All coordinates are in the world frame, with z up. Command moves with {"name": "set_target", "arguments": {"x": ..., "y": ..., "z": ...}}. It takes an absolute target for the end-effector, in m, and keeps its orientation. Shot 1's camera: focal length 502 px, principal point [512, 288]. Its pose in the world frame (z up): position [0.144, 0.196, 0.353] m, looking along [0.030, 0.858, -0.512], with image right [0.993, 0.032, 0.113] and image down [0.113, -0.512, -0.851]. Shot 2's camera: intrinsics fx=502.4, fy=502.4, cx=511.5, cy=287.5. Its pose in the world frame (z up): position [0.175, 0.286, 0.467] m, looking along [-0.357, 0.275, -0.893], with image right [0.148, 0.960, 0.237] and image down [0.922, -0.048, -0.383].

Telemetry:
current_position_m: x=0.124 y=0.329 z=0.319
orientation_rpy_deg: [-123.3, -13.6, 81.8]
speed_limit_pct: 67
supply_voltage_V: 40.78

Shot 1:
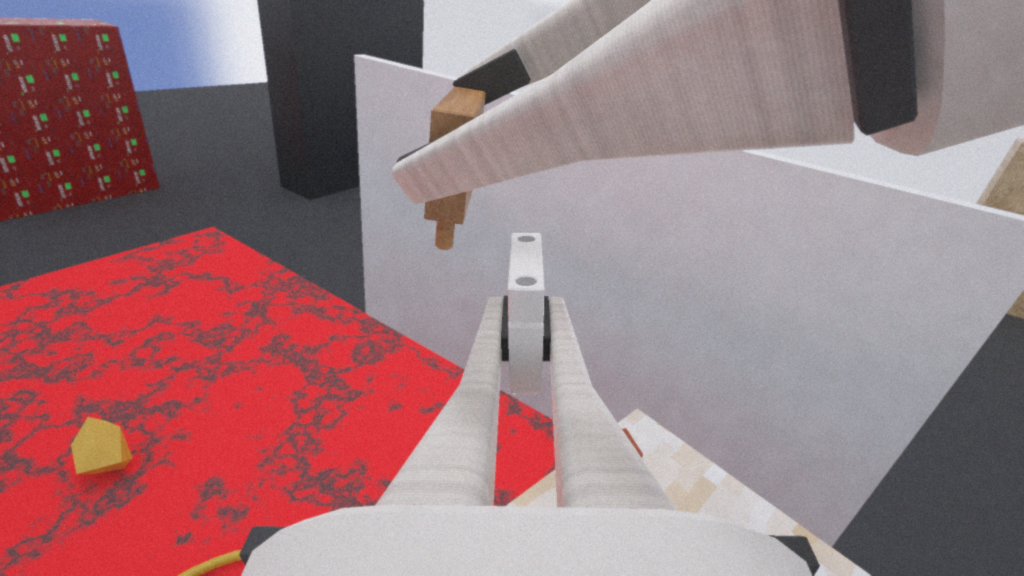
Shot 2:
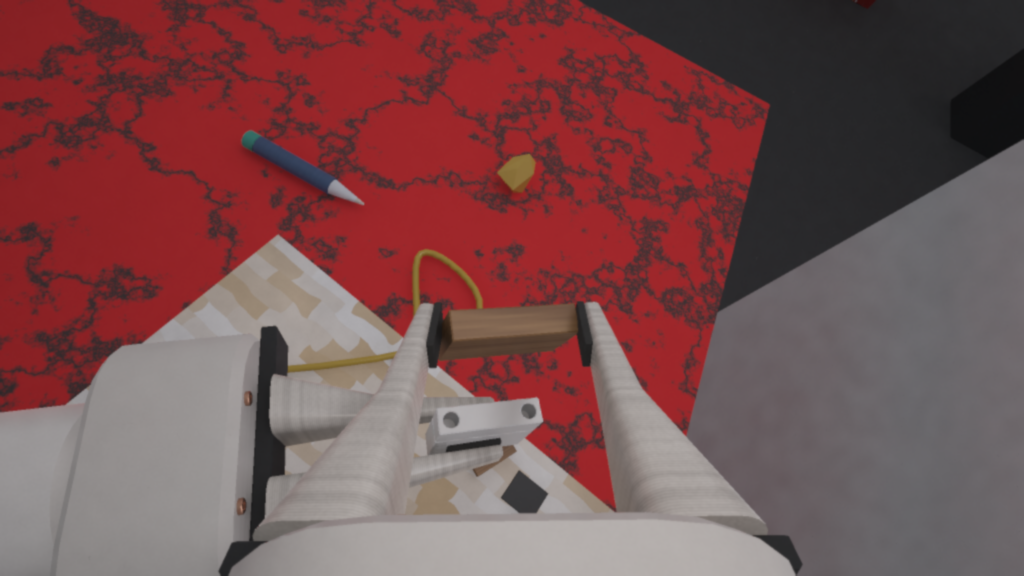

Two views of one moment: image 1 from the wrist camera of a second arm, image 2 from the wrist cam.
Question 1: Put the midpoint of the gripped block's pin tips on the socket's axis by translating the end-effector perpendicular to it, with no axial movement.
{"name": "set_target", "arguments": {"x": 0.145, "y": 0.328, "z": 0.322}}
